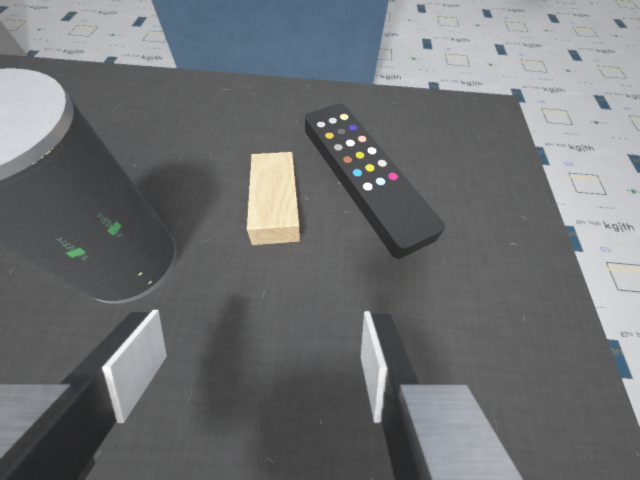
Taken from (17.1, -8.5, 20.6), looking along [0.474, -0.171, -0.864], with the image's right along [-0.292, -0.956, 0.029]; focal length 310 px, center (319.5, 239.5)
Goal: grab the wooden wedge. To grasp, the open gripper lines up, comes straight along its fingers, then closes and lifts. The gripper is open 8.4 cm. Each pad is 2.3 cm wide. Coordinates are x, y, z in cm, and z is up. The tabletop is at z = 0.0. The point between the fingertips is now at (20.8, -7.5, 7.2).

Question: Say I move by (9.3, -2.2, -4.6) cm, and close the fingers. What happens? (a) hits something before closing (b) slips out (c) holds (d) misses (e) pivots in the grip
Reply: c

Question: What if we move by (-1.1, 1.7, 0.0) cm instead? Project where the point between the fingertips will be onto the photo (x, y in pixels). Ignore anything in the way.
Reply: (227, 372)

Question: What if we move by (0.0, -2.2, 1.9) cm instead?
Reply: (314, 305)

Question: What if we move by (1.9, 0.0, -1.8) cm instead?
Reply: (260, 306)

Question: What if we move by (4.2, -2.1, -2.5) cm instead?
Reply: (290, 262)

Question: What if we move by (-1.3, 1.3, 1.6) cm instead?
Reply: (227, 369)

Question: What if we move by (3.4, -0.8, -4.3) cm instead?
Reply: (273, 292)
